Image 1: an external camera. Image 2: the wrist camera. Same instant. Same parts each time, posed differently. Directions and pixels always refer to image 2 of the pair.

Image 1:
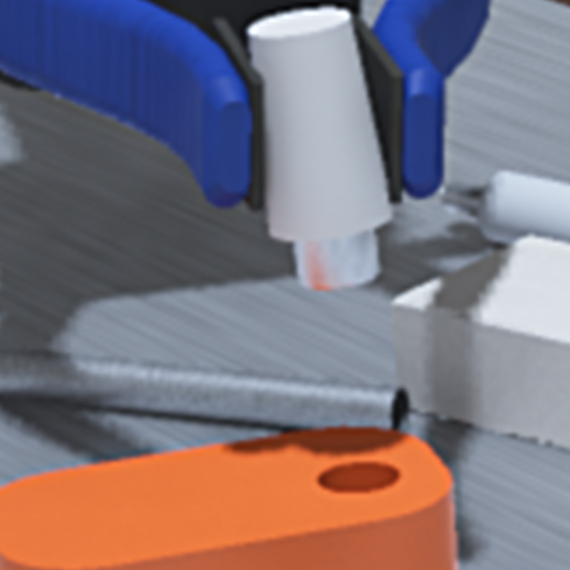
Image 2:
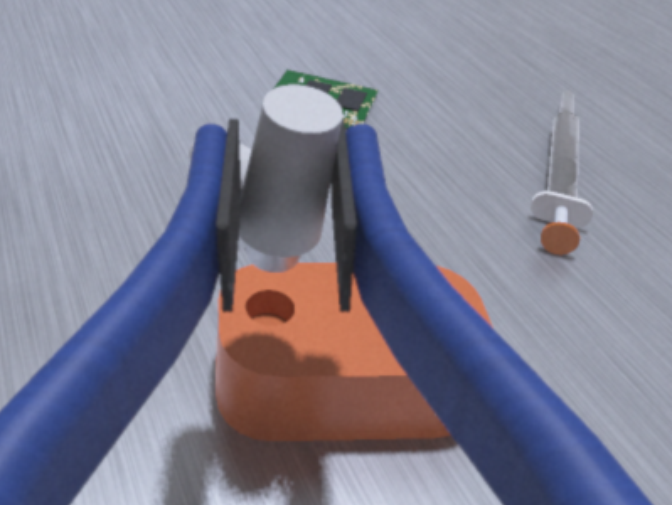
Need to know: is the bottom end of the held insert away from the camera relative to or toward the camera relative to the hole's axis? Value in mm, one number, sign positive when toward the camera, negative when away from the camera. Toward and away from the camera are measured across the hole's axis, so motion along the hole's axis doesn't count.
+10

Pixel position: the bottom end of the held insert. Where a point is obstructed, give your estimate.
(272, 253)

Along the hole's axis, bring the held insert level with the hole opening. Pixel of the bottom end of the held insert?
(264, 340)

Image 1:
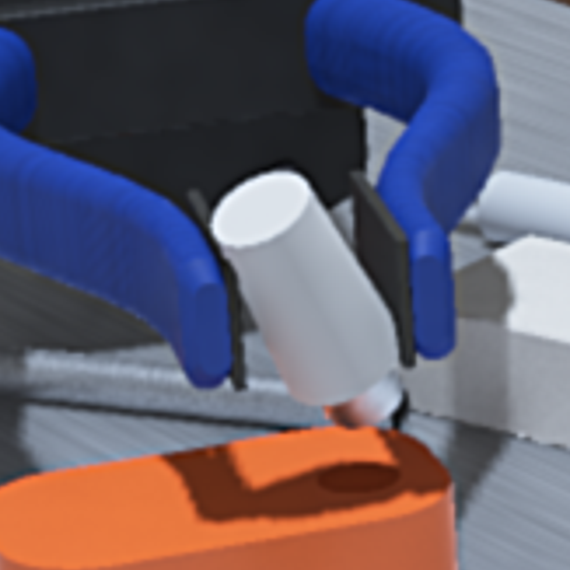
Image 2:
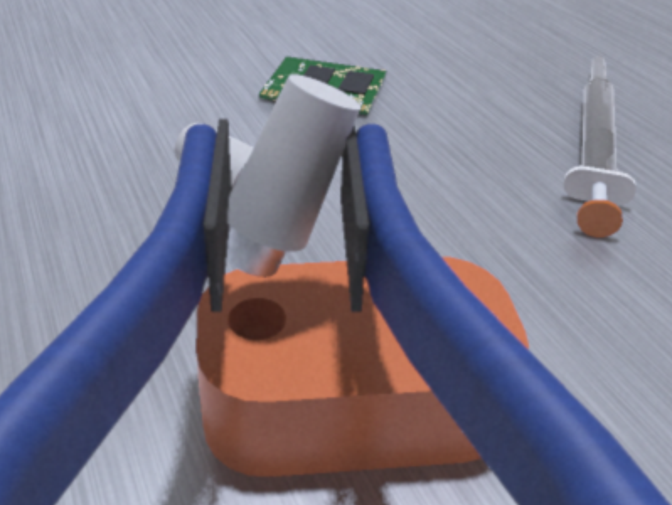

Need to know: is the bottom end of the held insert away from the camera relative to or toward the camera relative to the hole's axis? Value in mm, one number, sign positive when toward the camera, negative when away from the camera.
-3

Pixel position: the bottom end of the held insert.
(249, 261)

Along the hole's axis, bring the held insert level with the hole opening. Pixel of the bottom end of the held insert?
(251, 307)

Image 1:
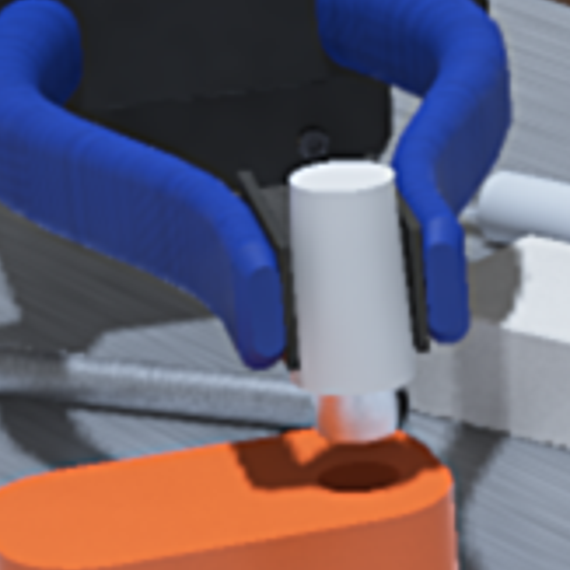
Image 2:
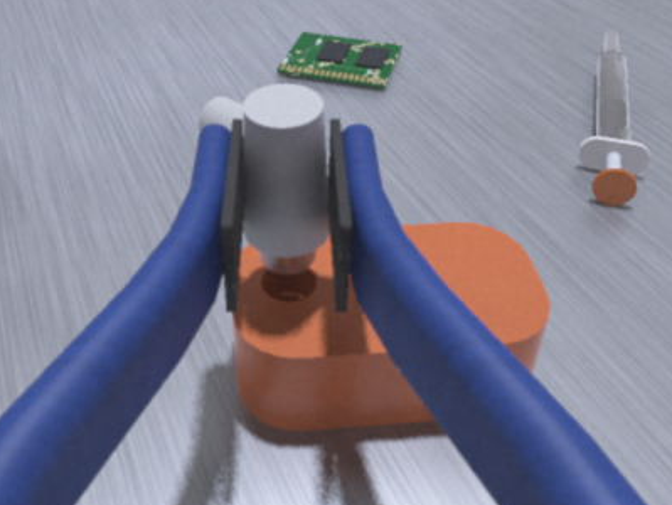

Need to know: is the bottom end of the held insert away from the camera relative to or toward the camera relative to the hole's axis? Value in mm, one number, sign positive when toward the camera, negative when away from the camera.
0

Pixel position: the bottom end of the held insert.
(288, 255)

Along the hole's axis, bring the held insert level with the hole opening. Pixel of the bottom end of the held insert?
(288, 281)

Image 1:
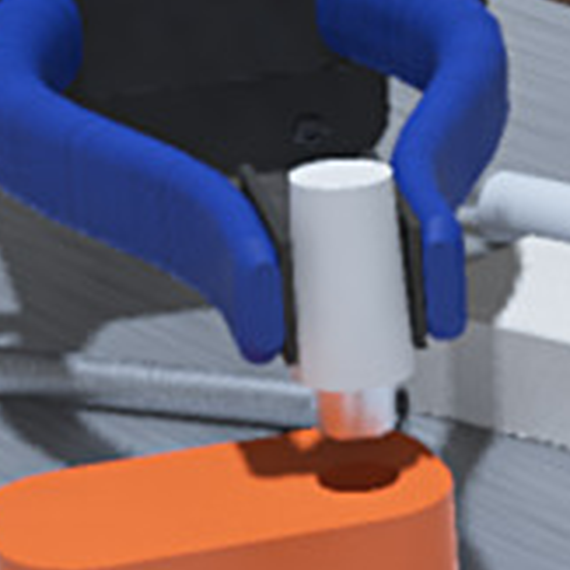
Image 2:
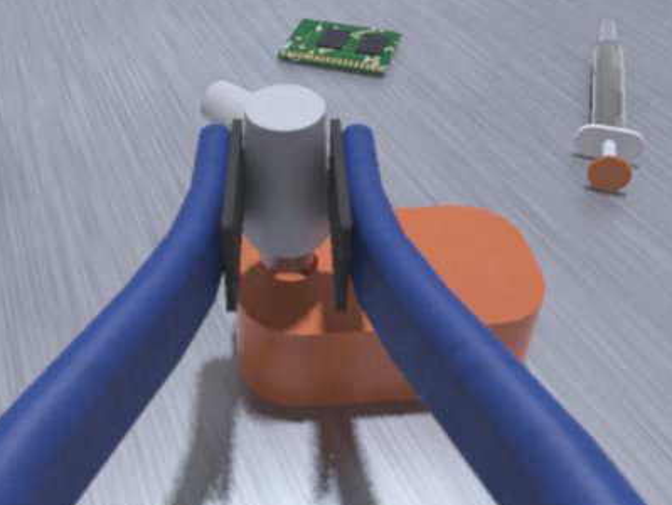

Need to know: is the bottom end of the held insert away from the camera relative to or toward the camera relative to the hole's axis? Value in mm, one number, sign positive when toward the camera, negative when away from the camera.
+4

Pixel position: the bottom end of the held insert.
(287, 254)

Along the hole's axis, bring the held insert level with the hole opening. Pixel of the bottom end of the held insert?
(286, 275)
